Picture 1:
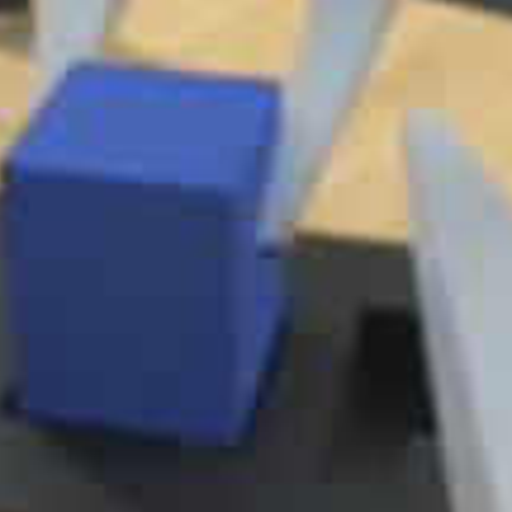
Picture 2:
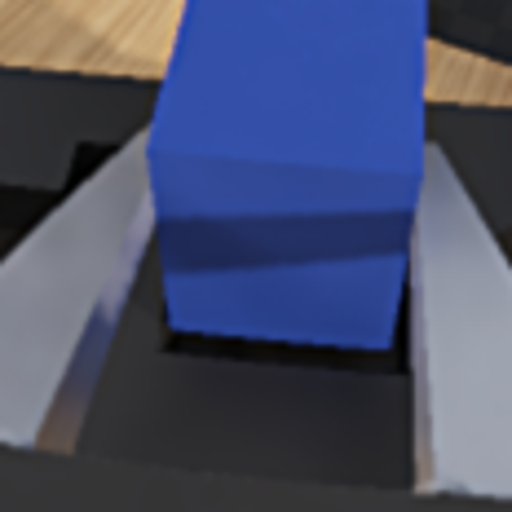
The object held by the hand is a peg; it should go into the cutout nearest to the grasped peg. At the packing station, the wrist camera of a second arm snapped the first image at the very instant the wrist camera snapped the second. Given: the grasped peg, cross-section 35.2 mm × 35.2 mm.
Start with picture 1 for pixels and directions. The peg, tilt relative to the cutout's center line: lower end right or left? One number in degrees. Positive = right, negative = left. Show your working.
Lower end at (155, 358)
30 mm back along its center line: (150, 203)
If it were straight, that would be at (152, 203)
The difference has a component of 2.2 px left
At about 6.41 px/mm, that's 2.2 / 6.41 = 0.3 mm
Its back end leans asin(0.3 / 30) = 1° that way, so its lower end points right
Answer: +1
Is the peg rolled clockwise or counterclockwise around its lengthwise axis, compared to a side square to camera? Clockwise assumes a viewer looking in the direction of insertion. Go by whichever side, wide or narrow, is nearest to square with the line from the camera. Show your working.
Across its lower end, its midline runs from (54, 343) to (260, 373)
Square to the camera, that would run from (48, 363) to (262, 353)
So it's rolled about 17° clockwise
Answer: clockwise
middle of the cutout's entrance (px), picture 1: (153, 353)
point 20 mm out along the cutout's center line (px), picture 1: (151, 252)
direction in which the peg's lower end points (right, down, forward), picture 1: [0.02, 0.92, 0.40]
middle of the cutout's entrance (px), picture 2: (294, 260)
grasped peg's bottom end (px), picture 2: (290, 251)
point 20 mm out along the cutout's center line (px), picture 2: (295, 188)
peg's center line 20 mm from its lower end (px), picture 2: (292, 178)
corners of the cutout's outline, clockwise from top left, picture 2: (199, 162), (410, 180), (404, 369), (162, 347)
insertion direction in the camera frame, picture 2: [-0.04, 0.70, 0.71]
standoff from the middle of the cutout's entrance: 0.4 mm
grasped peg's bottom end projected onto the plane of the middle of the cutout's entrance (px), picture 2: (290, 252)
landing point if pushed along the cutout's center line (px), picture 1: (155, 360)
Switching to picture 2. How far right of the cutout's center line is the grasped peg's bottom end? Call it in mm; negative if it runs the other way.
-0.7
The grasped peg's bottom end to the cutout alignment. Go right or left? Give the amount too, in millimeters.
0.7 mm right
